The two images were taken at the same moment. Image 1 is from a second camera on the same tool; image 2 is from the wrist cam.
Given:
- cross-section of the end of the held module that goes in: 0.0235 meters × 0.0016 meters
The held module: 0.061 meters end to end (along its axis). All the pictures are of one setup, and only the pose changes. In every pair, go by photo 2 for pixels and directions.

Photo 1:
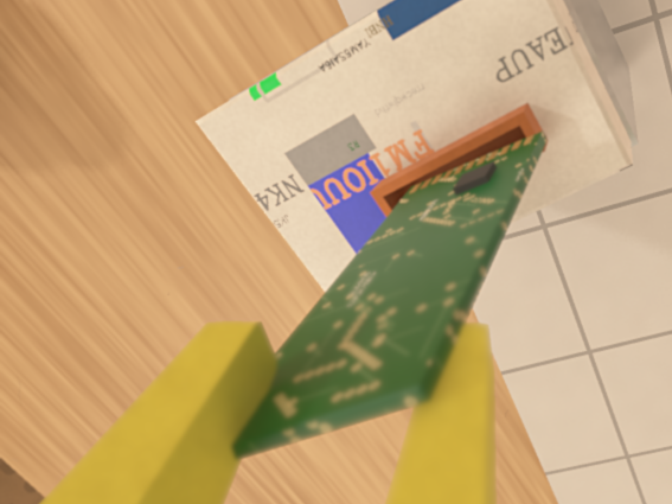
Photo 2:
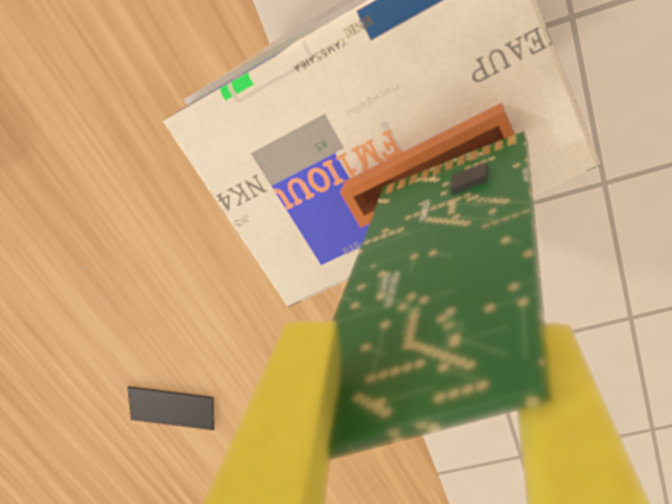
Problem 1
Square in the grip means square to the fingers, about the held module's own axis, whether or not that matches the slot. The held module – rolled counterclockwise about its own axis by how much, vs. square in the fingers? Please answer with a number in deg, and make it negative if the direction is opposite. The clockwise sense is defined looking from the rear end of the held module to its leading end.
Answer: 24

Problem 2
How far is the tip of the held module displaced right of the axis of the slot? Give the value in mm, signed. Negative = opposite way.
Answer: 4

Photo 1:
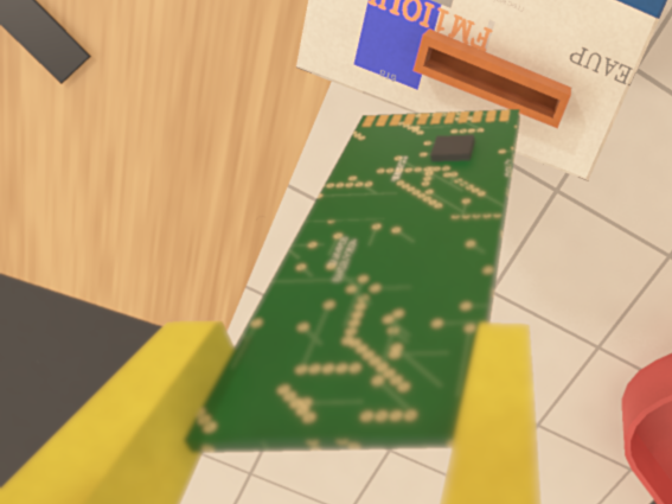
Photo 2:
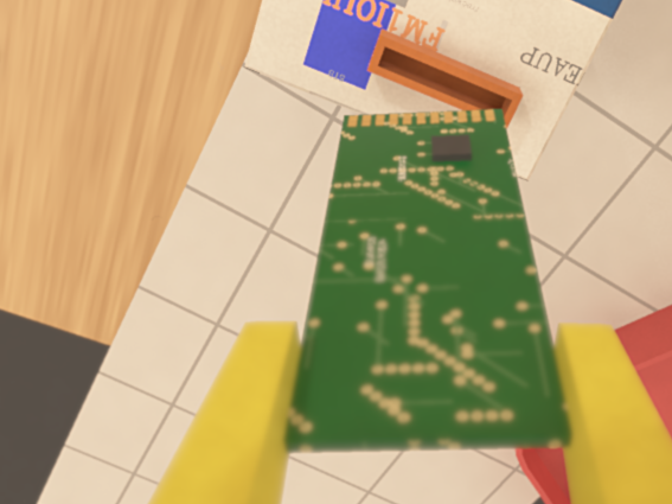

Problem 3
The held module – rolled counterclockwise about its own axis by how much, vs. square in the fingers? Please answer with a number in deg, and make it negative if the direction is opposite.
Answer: 2

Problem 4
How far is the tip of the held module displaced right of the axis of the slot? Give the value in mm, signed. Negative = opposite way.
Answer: -4

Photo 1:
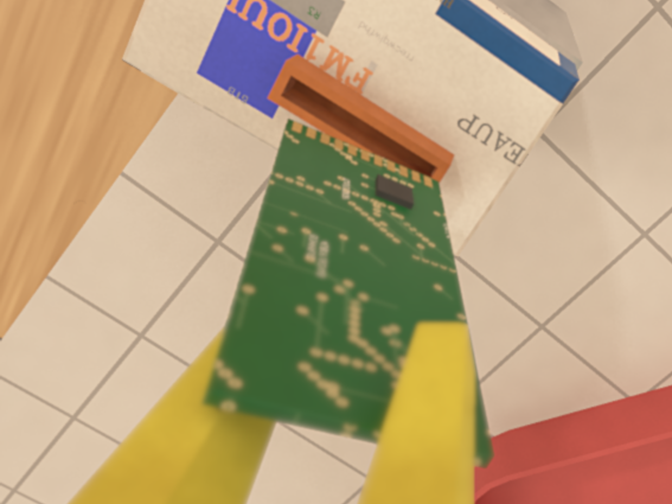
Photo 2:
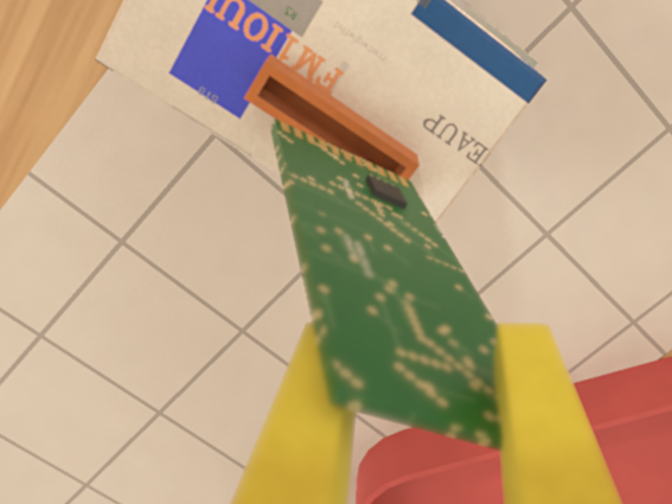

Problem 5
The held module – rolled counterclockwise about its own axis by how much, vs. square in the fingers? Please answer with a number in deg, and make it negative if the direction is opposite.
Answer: -31

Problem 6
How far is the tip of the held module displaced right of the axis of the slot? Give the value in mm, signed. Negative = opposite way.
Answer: 2

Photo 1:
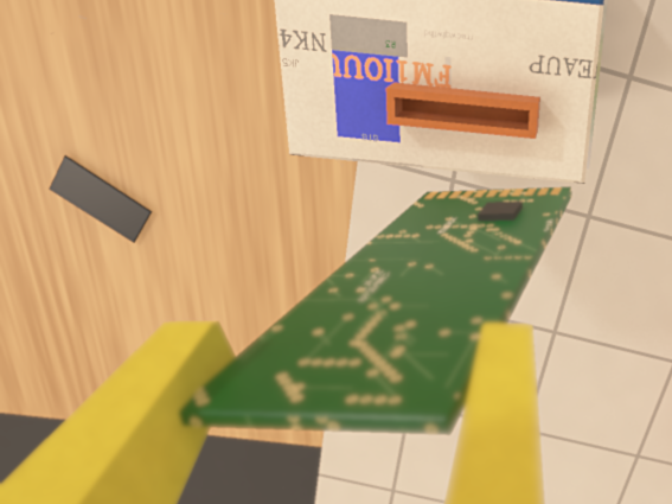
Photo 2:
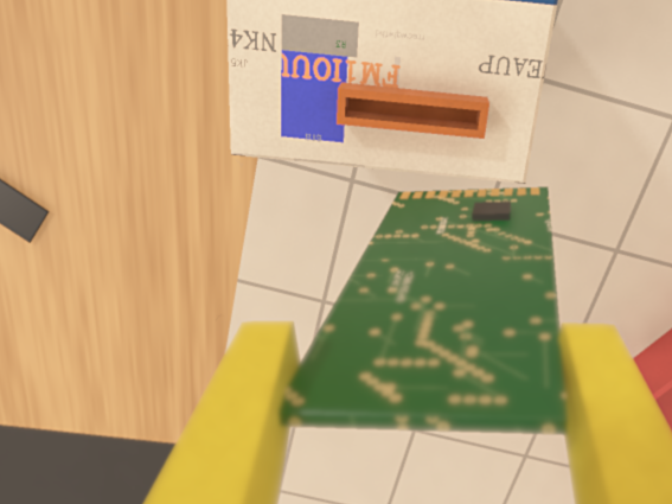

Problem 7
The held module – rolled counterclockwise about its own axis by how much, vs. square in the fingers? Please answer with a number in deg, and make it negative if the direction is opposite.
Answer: 4

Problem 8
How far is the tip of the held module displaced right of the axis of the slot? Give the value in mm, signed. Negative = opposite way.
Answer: 10

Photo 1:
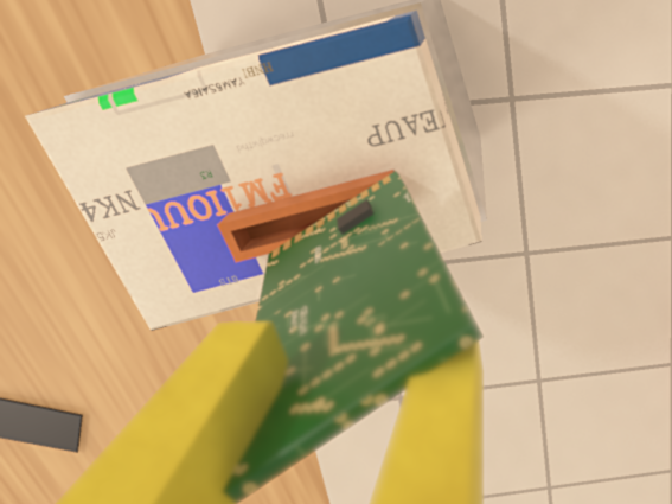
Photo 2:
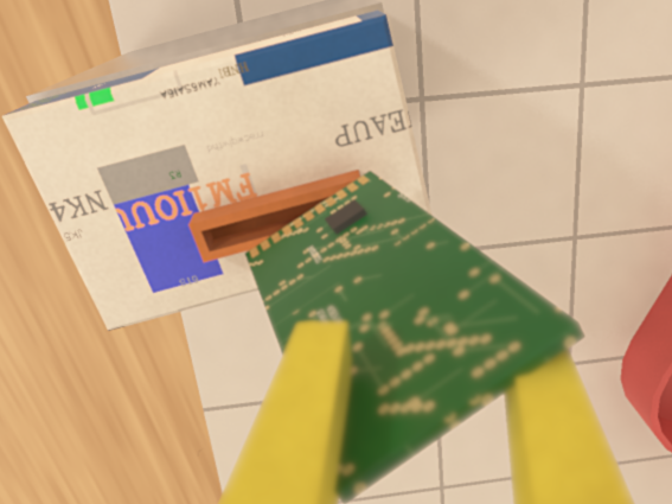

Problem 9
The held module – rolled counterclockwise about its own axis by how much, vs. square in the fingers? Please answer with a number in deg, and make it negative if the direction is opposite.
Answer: 29

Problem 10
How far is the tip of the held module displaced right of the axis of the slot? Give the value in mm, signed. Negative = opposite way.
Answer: 5

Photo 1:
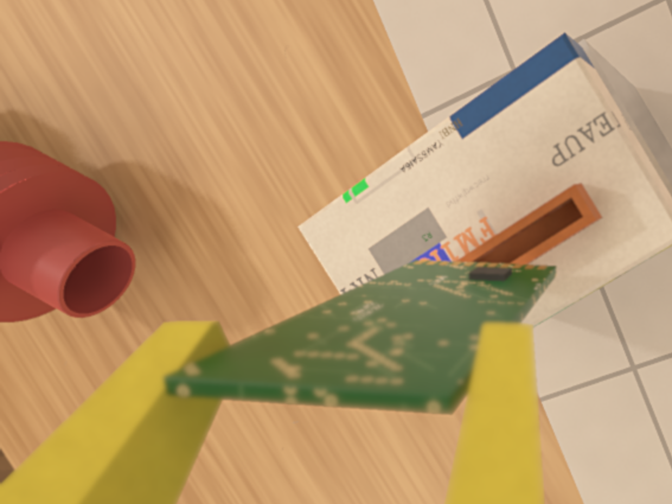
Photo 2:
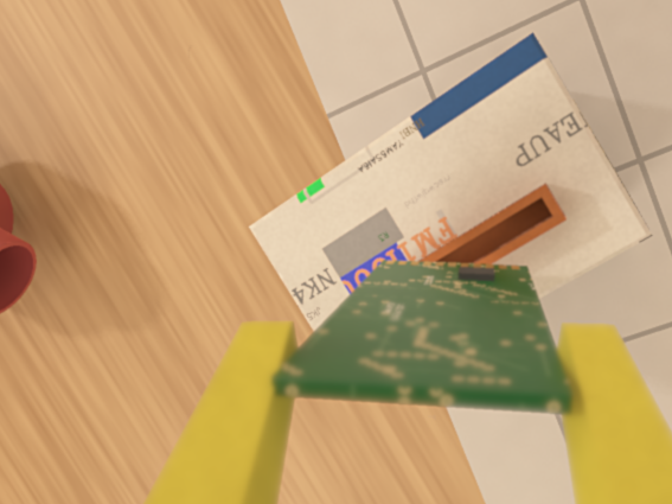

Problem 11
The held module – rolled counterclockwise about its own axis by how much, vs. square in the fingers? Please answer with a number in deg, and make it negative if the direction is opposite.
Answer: -1

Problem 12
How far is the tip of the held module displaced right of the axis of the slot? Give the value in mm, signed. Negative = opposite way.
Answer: -4
